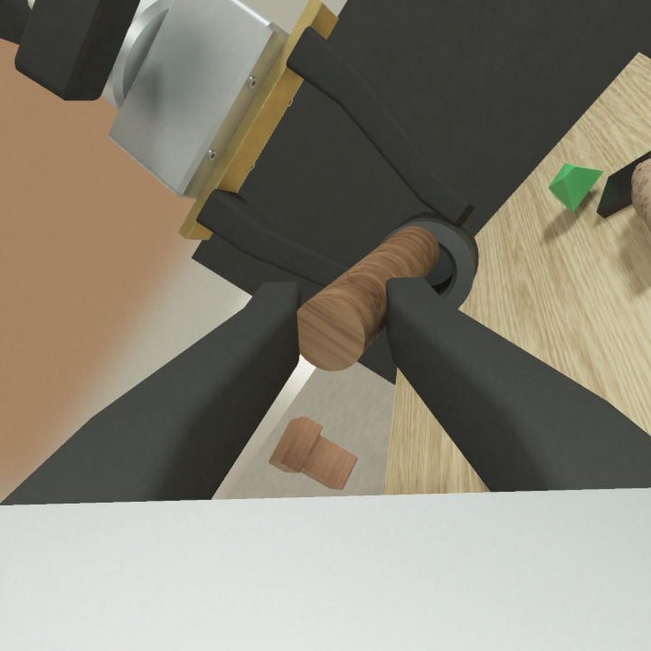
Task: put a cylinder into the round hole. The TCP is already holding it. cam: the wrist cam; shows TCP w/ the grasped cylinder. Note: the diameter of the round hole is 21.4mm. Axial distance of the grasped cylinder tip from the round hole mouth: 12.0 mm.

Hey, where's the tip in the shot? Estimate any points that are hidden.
(414, 251)
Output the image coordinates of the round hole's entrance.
(422, 272)
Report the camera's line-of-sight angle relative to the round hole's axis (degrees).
10
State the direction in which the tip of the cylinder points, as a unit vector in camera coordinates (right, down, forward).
[0.35, -0.34, 0.87]
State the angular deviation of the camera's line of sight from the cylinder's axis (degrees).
18
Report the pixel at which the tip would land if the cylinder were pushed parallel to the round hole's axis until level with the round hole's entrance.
(417, 247)
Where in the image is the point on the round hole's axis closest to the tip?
(418, 277)
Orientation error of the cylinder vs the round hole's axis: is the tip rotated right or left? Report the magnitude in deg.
7° right
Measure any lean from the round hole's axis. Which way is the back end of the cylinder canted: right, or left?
It's canted left.
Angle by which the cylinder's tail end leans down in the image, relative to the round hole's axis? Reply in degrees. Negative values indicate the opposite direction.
7
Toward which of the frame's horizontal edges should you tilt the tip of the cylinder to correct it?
Toward the bottom edge
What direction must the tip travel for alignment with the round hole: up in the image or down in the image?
down
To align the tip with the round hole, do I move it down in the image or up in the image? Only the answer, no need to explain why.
down
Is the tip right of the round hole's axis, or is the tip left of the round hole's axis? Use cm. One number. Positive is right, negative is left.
-0.2
